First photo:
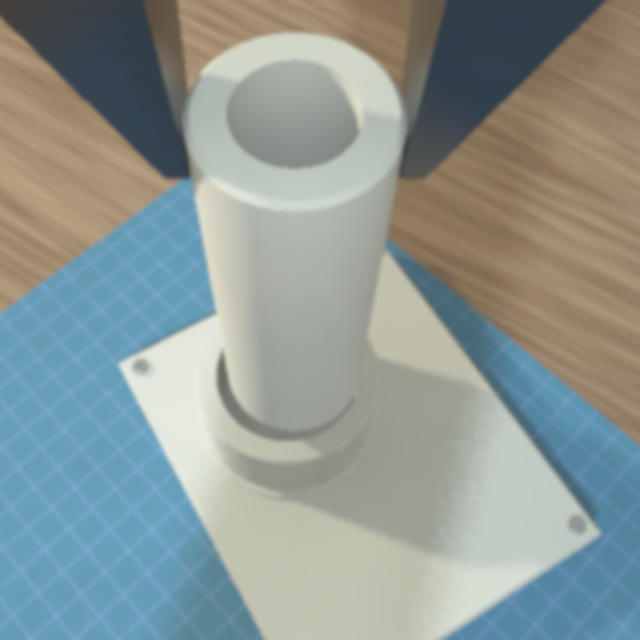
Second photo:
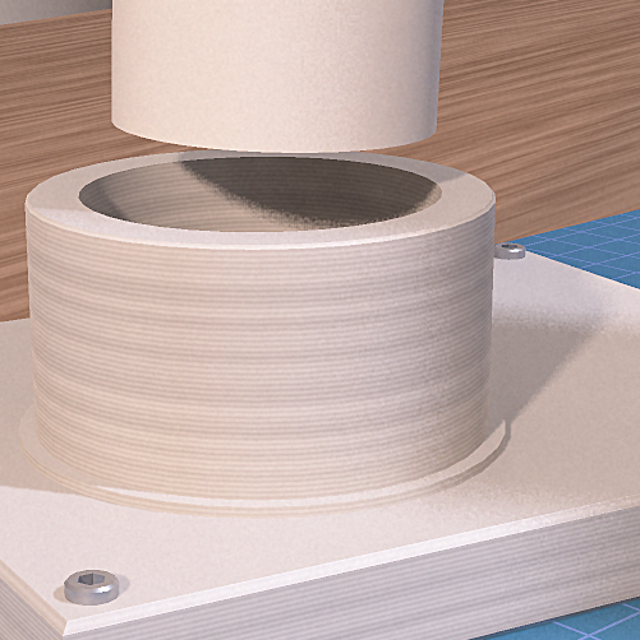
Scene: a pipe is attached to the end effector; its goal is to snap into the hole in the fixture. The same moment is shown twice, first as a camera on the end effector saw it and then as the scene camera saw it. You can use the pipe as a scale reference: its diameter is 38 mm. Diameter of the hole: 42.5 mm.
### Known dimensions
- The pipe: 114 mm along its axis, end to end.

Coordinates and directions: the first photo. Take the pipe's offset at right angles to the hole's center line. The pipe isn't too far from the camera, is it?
No, it isn't.
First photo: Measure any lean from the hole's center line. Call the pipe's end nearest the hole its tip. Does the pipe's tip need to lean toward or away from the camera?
It needs to lean toward the camera.
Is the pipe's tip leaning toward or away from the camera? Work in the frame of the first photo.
It's leaning away from the camera.
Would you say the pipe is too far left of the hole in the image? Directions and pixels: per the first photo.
No
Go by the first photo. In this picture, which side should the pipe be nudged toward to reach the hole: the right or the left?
It should be nudged toward the left.
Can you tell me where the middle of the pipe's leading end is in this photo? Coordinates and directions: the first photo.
(294,367)
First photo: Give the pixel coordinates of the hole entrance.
(287,373)
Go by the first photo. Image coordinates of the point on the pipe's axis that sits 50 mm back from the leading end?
(294,287)
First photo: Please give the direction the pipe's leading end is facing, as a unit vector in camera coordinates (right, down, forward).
[0.00, 0.46, 0.89]
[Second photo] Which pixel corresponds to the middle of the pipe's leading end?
(273,122)
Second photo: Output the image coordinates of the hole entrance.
(260,191)
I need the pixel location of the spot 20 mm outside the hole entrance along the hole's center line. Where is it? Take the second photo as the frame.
(258,18)
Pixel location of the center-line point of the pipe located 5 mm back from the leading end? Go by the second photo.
(275,79)
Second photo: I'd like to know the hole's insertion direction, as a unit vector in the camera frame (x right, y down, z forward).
[0.01, 0.95, 0.31]
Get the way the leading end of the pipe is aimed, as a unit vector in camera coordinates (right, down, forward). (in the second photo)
[-0.03, 0.95, 0.31]
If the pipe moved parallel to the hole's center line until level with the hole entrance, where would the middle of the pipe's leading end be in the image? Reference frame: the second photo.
(274,187)
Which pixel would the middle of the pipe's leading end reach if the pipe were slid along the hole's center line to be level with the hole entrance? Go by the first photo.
(294,377)
